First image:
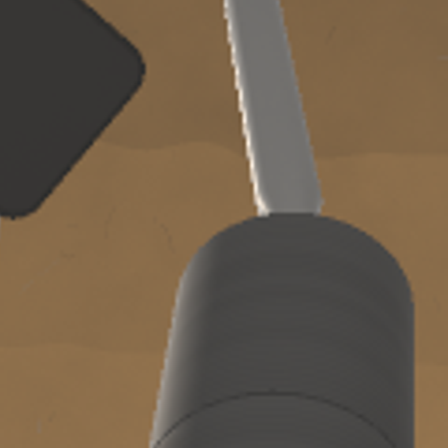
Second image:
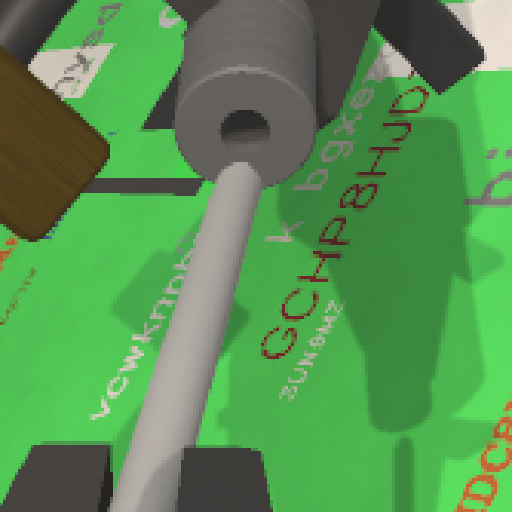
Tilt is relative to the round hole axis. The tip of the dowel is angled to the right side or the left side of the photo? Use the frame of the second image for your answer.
It is angled to the right side.
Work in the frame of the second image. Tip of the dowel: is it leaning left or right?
Right.
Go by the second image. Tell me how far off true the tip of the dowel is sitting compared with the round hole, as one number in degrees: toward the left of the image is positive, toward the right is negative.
-5°
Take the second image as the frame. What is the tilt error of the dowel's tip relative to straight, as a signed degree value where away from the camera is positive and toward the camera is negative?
+8°
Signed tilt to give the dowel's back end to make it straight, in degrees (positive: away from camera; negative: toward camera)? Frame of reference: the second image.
+8°
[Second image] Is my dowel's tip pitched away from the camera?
Yes.
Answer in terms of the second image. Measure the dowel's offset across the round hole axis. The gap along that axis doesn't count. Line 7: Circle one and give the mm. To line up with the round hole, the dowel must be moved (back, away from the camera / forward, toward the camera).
Back, away from the camera, 1.1 mm
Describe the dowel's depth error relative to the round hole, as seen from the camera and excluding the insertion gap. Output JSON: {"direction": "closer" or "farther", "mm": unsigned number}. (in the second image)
{"direction": "closer", "mm": 1.1}
